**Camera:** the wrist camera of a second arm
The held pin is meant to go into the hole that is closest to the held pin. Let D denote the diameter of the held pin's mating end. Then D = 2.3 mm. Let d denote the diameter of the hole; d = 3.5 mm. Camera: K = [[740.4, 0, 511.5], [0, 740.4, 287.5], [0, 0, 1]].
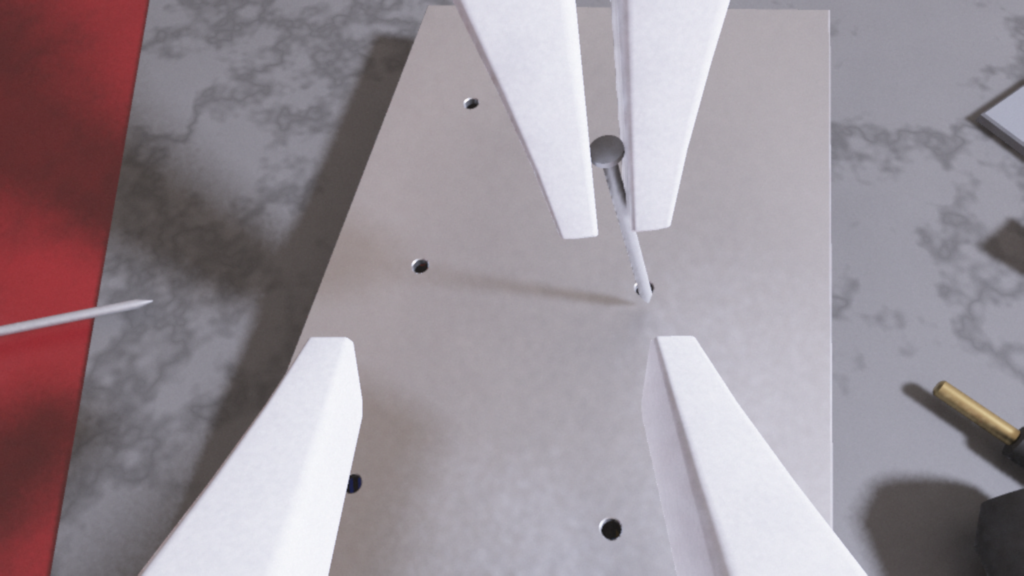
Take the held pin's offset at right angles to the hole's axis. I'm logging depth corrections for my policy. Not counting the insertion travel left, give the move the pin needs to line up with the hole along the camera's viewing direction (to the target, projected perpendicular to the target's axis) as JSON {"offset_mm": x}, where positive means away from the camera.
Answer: {"offset_mm": 4}

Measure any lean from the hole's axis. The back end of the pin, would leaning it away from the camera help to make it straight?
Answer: Yes

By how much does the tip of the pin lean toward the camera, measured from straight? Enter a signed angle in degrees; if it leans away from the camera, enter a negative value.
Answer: -3°

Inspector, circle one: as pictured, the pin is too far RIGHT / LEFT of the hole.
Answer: Right

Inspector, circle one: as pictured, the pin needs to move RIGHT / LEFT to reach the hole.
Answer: Left

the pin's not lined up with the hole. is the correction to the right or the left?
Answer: to the left

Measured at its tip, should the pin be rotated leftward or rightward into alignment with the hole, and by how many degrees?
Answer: Leftward, 7°

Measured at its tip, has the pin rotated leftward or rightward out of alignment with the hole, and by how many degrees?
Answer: Rightward, 7°

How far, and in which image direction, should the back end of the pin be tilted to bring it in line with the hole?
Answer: 7° to the right
